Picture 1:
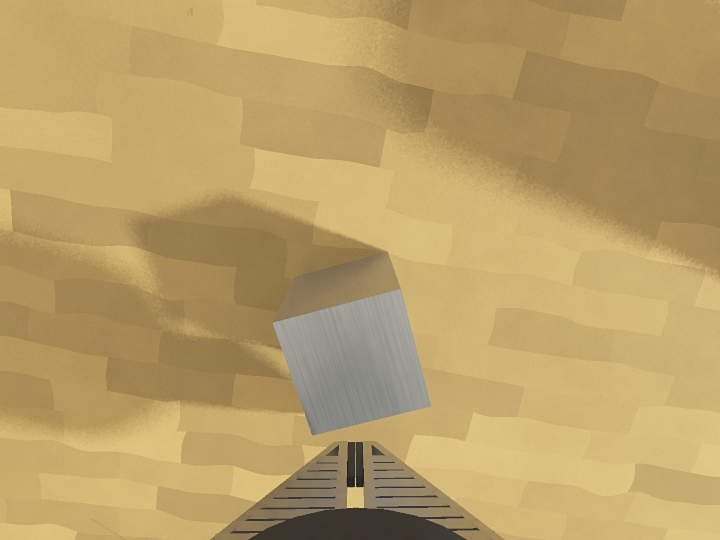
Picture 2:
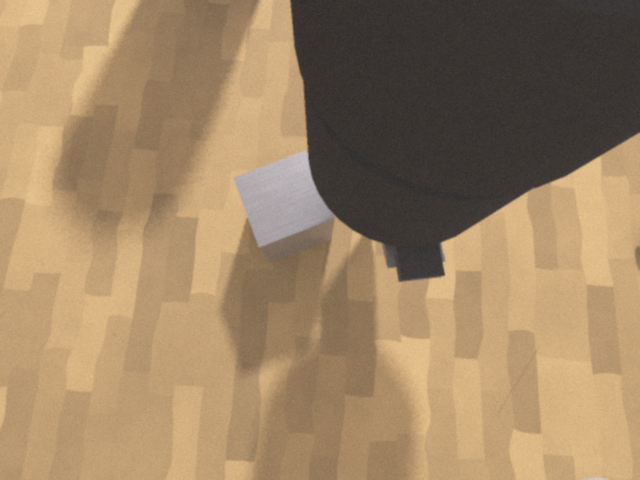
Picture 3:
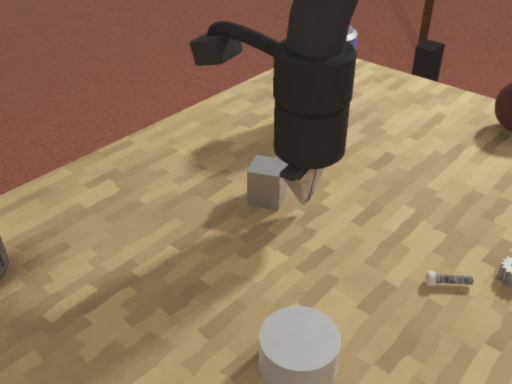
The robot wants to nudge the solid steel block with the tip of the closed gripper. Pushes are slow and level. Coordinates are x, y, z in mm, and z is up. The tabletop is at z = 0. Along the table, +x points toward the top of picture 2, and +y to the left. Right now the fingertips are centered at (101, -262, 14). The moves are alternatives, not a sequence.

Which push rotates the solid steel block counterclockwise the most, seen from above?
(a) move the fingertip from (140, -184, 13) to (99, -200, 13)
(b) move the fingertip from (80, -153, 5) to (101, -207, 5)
(a)

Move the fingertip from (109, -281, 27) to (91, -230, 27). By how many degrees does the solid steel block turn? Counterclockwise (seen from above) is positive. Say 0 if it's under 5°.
-15

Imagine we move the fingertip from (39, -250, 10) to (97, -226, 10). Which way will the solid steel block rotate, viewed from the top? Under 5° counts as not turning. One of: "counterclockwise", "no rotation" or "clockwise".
counterclockwise

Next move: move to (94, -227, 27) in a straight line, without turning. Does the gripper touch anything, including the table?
Yes

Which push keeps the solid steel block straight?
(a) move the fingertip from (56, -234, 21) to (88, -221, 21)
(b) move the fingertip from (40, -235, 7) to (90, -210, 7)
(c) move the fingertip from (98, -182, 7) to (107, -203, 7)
(a)

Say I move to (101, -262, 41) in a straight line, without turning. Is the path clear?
Yes.

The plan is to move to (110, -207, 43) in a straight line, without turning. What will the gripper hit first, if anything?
The solid steel block
